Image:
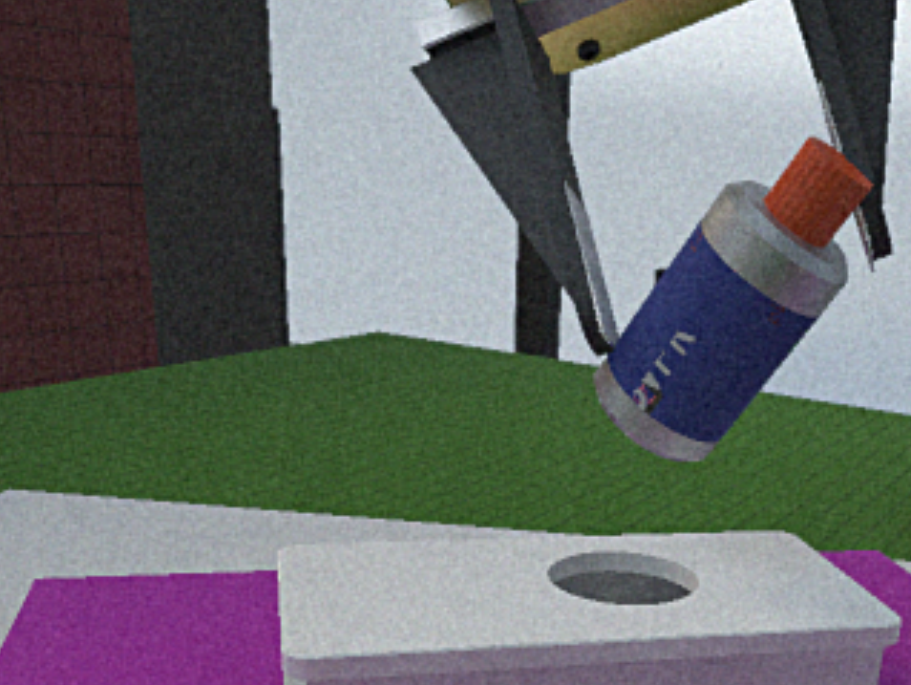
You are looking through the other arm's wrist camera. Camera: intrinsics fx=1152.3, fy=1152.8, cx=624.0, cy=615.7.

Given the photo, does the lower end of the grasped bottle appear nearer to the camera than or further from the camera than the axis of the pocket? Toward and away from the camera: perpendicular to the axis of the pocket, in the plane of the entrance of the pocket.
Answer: further
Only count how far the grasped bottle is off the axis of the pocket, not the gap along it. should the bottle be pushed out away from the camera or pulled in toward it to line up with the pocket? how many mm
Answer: pulled in toward the camera, 12.6 mm
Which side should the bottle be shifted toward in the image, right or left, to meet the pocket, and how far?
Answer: Left, 2.4 mm
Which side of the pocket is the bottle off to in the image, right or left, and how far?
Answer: Right, 2.4 mm
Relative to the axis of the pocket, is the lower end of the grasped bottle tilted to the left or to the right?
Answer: left
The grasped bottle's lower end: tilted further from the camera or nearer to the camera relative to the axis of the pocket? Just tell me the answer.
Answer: further
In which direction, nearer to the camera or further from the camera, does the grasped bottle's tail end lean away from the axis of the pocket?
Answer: nearer
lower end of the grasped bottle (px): [647, 419]
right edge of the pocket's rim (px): [699, 582]
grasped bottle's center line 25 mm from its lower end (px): [725, 315]
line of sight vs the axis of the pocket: 70 deg
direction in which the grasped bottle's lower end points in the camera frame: [-0.54, 0.65, 0.53]
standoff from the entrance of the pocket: 27.2 mm
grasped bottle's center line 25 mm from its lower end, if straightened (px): [657, 282]
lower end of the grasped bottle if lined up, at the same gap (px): [633, 434]
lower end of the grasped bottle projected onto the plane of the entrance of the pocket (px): [637, 555]
